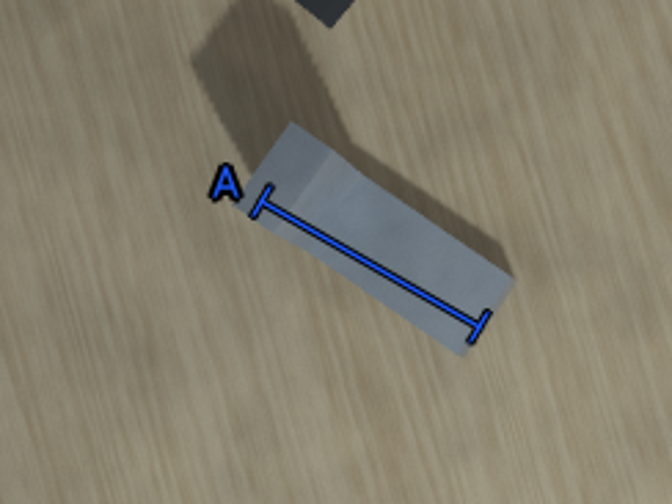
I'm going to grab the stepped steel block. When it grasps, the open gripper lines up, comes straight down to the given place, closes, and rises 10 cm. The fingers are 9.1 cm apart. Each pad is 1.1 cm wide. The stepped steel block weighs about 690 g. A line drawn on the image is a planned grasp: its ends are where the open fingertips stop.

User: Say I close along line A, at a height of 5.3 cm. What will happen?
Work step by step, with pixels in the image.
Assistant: Open fingertips: (261, 201) and (479, 326)
Way in: a finger hits the stepped steel block at (240, 206).
Answer: A finger hits the stepped steel block on the way in.
